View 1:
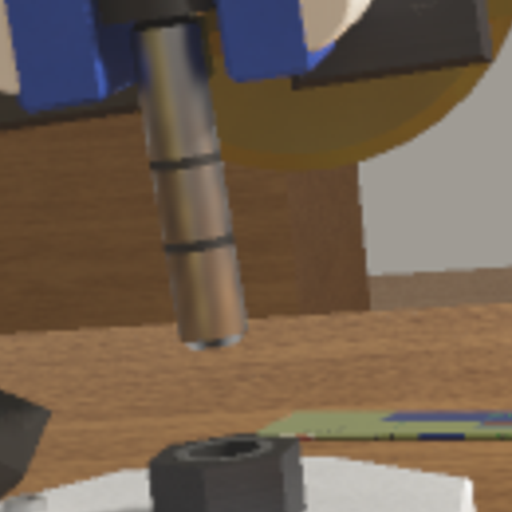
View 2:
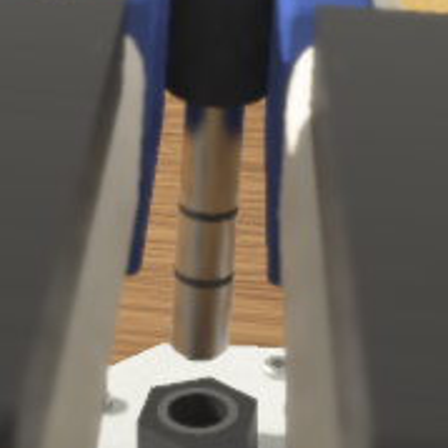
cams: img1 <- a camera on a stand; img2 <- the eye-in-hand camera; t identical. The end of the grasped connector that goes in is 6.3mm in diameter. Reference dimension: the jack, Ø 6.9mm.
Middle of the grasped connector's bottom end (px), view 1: [215, 344]
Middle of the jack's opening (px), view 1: [224, 450]
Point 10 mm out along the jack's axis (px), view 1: [212, 341]
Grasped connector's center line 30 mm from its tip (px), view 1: [161, 16]
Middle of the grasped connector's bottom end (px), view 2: [198, 350]
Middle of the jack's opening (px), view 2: [197, 410]
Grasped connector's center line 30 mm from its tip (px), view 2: [216, 88]
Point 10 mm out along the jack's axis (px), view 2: [198, 328]
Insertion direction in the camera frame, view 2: [0.00, 0.98, 0.19]
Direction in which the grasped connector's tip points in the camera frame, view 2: [-0.06, 0.98, 0.20]
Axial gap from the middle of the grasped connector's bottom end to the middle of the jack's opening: 9.2 mm
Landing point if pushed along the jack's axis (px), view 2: [198, 428]
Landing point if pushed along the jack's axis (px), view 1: [225, 442]
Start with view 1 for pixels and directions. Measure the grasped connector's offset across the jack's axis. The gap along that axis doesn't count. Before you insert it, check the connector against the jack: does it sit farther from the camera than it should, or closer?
Farther
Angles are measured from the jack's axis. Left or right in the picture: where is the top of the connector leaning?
Left
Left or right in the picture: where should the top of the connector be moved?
Right
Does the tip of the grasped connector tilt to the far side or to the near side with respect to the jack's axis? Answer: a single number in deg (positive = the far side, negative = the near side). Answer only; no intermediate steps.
-1
